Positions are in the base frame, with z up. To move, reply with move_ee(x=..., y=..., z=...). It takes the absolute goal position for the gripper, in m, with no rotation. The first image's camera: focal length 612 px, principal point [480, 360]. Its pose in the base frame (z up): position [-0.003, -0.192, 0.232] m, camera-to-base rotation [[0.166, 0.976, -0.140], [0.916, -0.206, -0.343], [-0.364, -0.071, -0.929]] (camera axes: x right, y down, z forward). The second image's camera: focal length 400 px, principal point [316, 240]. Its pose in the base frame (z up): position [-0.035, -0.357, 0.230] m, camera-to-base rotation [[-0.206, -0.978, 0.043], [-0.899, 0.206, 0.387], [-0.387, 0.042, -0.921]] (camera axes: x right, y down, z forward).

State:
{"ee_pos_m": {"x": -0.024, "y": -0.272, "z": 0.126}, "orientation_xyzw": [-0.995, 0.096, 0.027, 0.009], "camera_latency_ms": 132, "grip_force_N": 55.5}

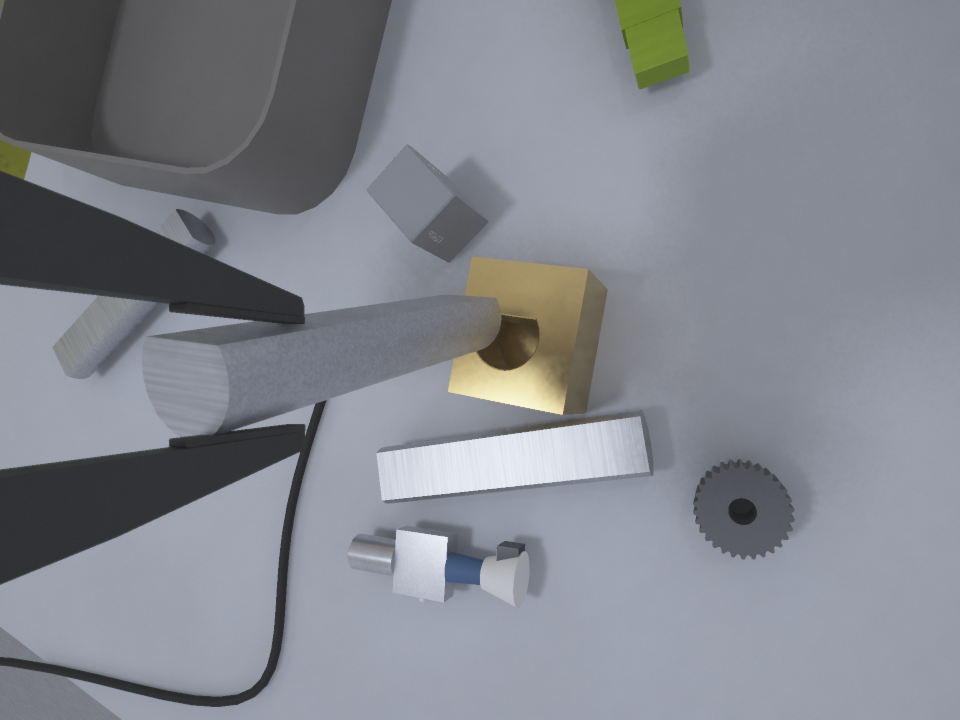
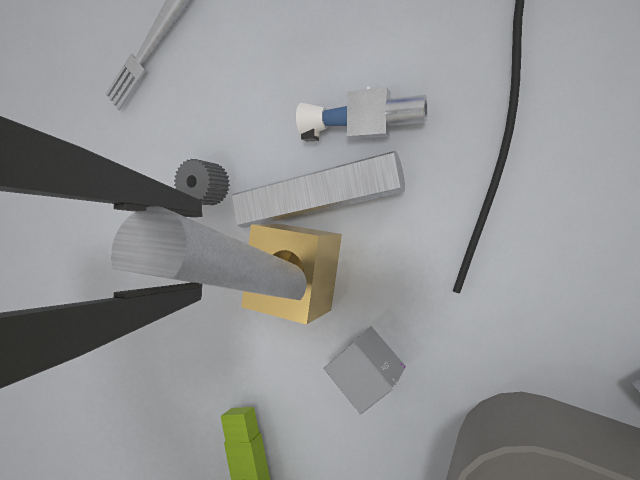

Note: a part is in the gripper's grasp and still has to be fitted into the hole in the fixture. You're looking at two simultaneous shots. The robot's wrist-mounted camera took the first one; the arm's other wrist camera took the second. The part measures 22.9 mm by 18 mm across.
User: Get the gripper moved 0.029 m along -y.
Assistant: move_ee(x=-0.024, y=-0.301, z=0.126)
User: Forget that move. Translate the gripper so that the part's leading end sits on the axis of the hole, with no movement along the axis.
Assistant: move_ee(x=-0.018, y=-0.266, z=0.126)
